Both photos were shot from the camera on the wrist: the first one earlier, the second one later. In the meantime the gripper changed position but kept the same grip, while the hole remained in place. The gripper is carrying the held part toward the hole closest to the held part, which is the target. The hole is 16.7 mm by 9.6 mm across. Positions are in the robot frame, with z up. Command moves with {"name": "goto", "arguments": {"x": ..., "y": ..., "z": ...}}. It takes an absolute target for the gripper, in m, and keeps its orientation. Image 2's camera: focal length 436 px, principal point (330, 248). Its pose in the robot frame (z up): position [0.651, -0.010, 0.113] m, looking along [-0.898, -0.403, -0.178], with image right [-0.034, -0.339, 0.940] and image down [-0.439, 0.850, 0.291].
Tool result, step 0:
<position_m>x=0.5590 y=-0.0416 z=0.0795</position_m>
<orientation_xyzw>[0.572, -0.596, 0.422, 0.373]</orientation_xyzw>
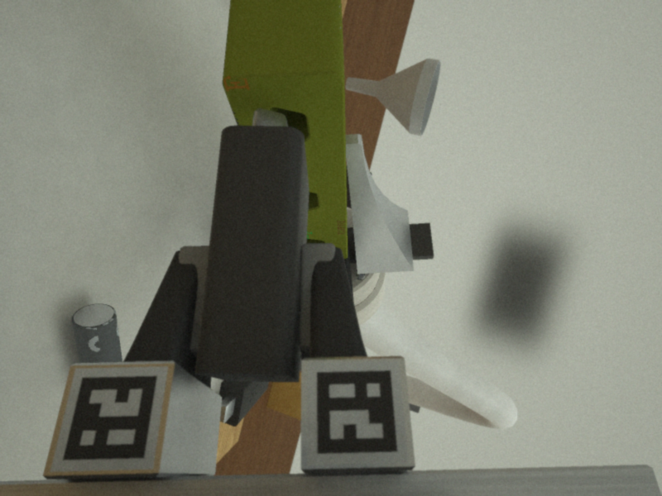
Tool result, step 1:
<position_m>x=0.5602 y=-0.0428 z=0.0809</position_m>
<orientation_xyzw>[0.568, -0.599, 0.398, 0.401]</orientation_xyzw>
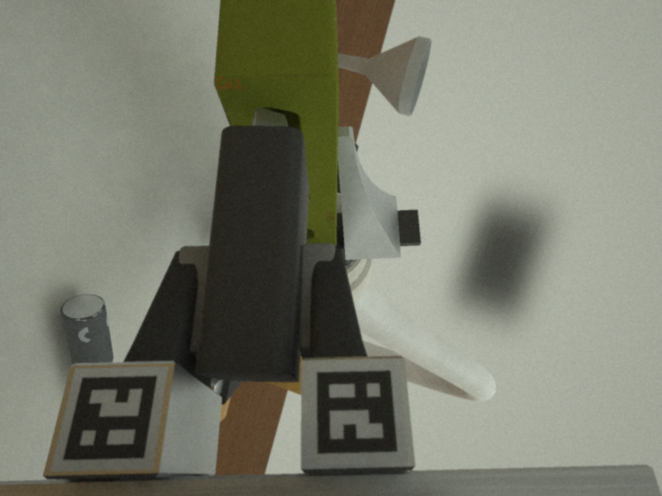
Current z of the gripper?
0.0809
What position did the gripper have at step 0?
x=0.5590 y=-0.0416 z=0.0795
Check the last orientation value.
[0.568, -0.599, 0.398, 0.401]
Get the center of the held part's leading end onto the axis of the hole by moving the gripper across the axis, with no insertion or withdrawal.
{"name": "goto", "arguments": {"x": 0.5532, "y": -0.0441, "z": 0.0818}}
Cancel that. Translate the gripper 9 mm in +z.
{"name": "goto", "arguments": {"x": 0.5602, "y": -0.0428, "z": 0.0899}}
